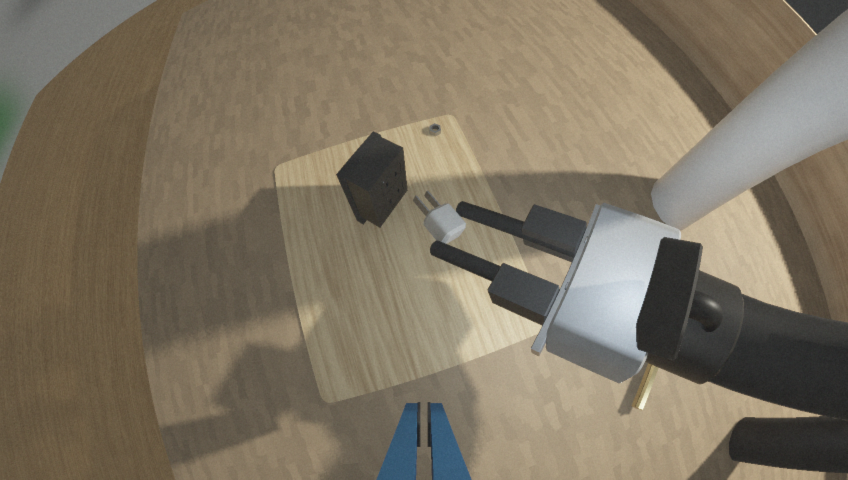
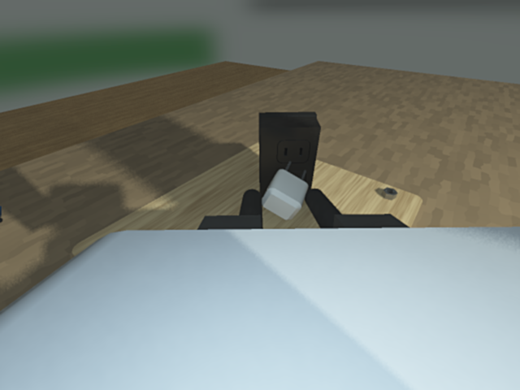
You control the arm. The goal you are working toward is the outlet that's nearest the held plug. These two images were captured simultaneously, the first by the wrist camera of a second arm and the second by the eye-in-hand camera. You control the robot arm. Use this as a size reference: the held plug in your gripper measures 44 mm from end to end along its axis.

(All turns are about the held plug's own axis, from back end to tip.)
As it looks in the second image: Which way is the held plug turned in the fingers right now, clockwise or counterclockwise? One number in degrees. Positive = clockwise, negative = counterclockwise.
+24
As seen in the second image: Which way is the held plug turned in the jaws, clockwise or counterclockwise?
Clockwise
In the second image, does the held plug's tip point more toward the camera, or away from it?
Away
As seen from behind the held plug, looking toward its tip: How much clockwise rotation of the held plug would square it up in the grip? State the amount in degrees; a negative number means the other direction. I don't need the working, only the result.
-24
